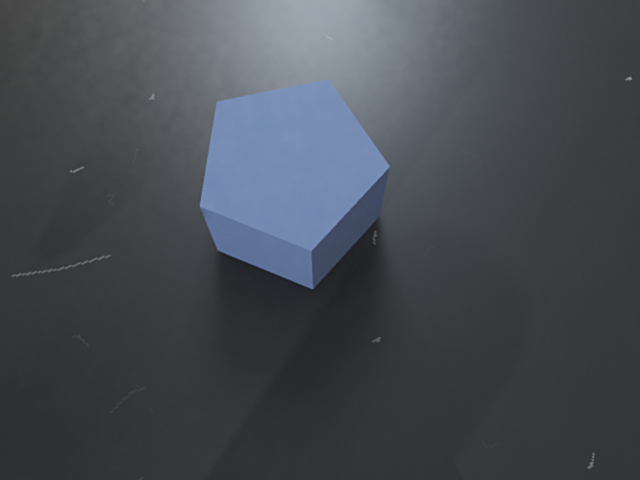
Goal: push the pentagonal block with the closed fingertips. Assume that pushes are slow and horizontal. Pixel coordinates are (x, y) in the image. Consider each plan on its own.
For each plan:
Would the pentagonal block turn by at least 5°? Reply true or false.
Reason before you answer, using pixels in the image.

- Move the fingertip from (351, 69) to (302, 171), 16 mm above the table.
Center of mass: (291, 185)
The line of the push goes through the center of mass.
That leaves almost no lever to turn it.
Answer: false

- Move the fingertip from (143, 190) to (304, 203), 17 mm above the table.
Center of mass: (291, 185)
Looking along the push, its line passes 5 mm right of the center of mass.
Pushing on the right turns it counterclockwise.
Answer: true
